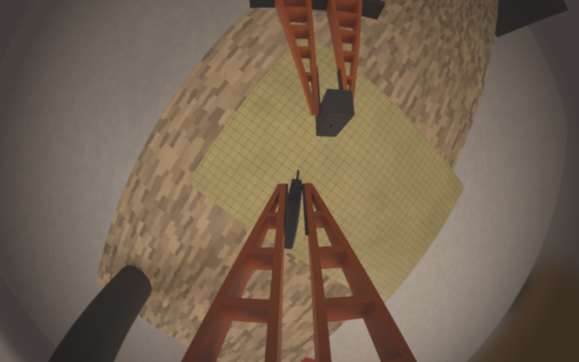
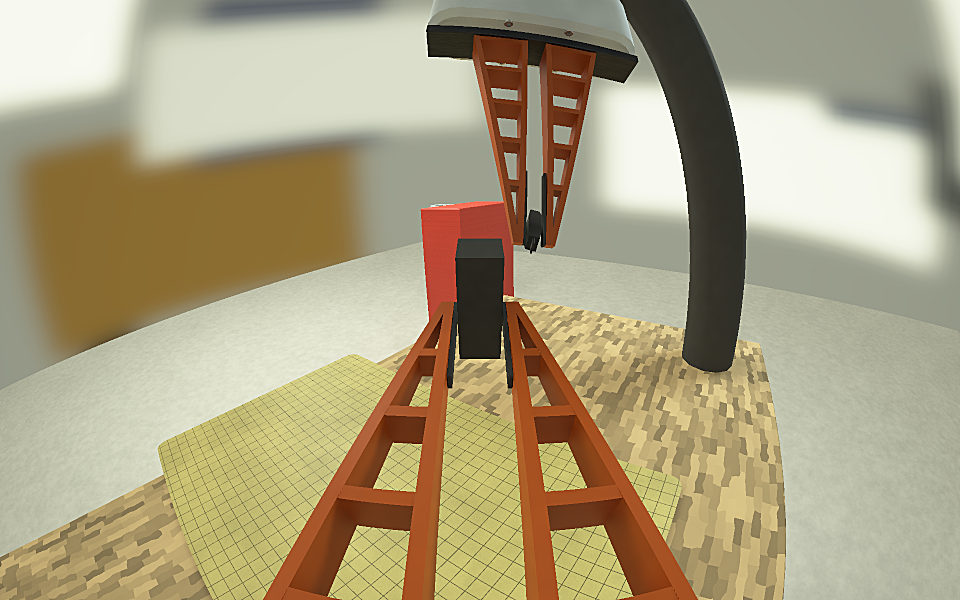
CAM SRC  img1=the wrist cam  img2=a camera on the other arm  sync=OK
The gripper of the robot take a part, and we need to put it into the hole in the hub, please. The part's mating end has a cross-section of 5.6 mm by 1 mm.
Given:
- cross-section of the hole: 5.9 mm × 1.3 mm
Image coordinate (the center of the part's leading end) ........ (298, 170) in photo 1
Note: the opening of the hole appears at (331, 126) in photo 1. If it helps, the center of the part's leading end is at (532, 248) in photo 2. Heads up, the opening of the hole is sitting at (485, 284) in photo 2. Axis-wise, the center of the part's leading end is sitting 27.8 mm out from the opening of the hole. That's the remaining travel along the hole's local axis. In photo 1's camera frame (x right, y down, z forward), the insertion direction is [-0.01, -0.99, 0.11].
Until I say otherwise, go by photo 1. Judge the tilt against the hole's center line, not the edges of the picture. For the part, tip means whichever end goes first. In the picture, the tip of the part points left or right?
right
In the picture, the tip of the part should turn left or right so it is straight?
left
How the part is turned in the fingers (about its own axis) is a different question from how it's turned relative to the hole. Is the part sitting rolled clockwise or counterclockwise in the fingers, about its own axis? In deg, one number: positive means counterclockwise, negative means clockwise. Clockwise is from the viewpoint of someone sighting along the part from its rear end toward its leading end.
7
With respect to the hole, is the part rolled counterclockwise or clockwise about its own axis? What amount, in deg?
12 deg counterclockwise
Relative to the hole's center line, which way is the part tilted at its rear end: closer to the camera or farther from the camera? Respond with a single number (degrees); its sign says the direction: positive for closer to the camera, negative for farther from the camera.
2
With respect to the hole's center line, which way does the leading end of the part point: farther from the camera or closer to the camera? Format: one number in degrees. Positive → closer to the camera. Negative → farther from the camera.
-2
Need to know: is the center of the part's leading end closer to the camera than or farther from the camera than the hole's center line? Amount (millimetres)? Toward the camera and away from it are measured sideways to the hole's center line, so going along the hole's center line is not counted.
5.7 mm closer
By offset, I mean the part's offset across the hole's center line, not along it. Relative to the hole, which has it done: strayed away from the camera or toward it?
toward
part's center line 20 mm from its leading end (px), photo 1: (293, 206)
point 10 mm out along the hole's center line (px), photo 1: (331, 141)
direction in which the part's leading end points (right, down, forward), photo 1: [0.14, -0.98, 0.12]
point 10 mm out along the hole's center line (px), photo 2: (484, 271)
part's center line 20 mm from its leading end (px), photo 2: (532, 231)
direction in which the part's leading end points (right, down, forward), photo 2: [-0.15, 0.53, -0.84]
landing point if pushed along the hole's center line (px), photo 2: (542, 279)
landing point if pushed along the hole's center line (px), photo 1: (297, 124)
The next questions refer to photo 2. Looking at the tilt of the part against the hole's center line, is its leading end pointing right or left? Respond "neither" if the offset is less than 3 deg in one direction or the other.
left
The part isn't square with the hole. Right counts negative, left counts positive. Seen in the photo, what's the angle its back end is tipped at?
-8°
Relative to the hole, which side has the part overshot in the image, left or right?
Right
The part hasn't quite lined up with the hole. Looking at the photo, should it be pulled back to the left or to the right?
It should be pulled back to the left.
